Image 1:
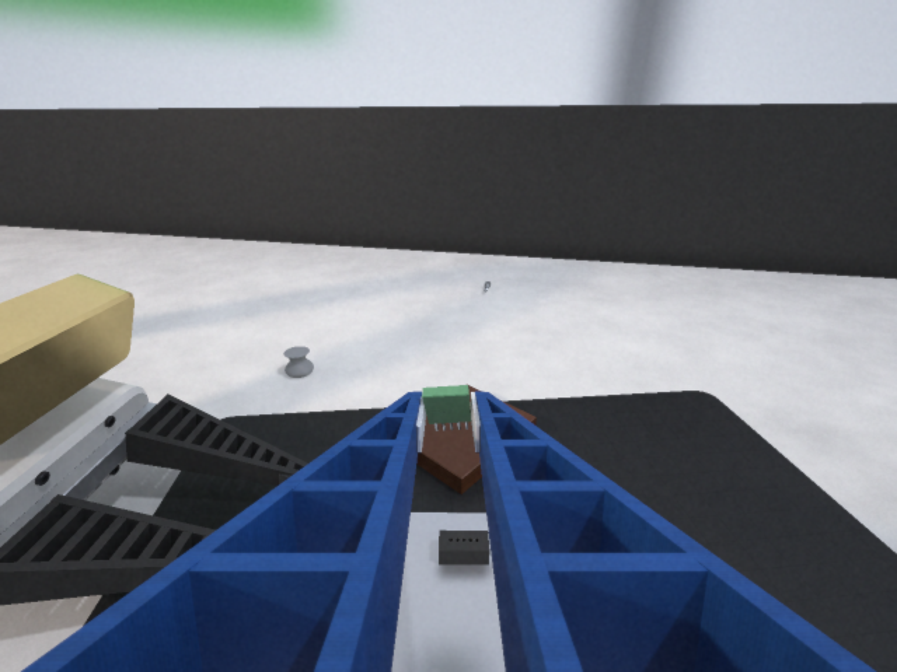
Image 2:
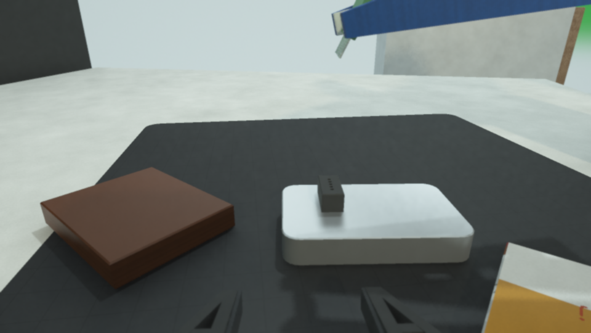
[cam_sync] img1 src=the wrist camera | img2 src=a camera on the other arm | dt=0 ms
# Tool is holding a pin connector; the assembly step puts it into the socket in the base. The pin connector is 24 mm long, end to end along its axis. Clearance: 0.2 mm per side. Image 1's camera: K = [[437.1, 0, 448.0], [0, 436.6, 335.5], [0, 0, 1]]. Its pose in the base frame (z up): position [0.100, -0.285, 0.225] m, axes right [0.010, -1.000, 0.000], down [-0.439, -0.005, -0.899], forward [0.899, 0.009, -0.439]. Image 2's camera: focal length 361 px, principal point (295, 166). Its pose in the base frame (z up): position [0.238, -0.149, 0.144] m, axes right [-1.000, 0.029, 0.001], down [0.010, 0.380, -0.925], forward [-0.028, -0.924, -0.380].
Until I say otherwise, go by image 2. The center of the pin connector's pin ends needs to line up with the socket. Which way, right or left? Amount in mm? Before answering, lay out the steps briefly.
Tip at (337, 55), socket at (330, 184)
Gap along the axis ≈ 53.9 mm
Pushed straight in, it lands at (331, 189)
Its miss has a component of 1.6 px right
Scale that way ≈ 2.35 px/mm
Offset = 1.6 / 2.35 = 0.7 mm
Final answer: Left, 0.7 mm
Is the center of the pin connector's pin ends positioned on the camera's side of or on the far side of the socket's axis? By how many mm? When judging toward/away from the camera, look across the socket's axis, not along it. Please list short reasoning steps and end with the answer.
Image 2: tip at (337, 55), socket at (330, 184)
Image 1: tip at (451, 428), socket at (463, 539)
Let g be the gap along the axis, d the offset away from image 2's camera, and s the offset to the right in image 2
s ≈ 0.7 mm
In image 2 it looks 46.8 mm out along the axis: 0.91 g + 0.42 d = 46.8
In image 1 it looks -4.9 mm across the axis (right is positive): 1.0 d - 0.1 s = -4.9
Solving: g = 53.7 mm, d = -4.8 mm
Final answer: Camera's side, 4.8 mm
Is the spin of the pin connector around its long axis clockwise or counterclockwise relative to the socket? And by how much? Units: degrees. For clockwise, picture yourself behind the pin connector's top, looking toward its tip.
Counterclockwise, 1°
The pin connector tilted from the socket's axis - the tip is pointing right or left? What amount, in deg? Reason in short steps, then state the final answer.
Tip at (337, 55)
10 mm back along its center line: (351, 28)
If it were straight, that would be at (339, 25)
The difference has a component of 12.2 px right
At about 2.86 px/mm, that's 12.2 / 2.86 = 4.3 mm
Its top leans asin(4.3 / 10) = 25° that way, so its tip points left
Final answer: Left, 25°
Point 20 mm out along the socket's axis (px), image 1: (464, 502)
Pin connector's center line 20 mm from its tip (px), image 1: (446, 398)
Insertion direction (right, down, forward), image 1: [0.00, 0.90, 0.44]
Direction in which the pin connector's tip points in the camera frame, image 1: [0.09, 0.63, 0.77]
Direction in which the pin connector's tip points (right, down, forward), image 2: [-0.42, 0.81, 0.41]
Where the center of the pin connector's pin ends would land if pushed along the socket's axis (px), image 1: (451, 539)
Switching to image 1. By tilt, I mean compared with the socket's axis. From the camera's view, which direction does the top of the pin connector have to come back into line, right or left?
Right
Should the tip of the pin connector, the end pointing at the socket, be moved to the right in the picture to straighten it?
No
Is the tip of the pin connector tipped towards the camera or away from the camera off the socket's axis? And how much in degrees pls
Away, 25°
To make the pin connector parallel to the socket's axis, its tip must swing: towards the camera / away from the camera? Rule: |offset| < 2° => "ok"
Towards
